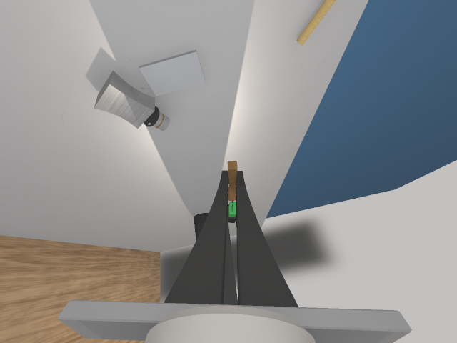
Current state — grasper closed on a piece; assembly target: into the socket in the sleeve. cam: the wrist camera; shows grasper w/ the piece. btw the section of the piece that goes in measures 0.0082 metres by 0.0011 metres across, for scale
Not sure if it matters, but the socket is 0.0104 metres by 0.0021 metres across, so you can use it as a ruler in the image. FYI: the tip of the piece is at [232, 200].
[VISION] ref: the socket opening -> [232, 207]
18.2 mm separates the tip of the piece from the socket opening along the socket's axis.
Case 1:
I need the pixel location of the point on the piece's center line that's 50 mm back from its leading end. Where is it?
[232, 172]
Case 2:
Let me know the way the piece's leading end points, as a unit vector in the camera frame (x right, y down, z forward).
[0.01, 0.62, 0.78]
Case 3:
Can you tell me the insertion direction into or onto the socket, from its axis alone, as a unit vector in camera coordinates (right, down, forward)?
[-0.06, 0.62, 0.78]
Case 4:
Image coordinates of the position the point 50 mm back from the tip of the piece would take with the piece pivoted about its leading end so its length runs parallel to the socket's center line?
[236, 173]
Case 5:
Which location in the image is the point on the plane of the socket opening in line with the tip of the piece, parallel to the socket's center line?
[230, 207]
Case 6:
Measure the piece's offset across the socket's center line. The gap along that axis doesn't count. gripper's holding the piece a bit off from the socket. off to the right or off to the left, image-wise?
to the left
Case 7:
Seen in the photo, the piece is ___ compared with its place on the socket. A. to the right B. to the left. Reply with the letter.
B
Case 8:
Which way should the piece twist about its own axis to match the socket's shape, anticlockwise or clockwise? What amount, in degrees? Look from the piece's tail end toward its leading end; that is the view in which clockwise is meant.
Unclear from this view: probably between 23 deg clockwise and 15 deg anticlockwise. I'd look again from closer, or from another side.
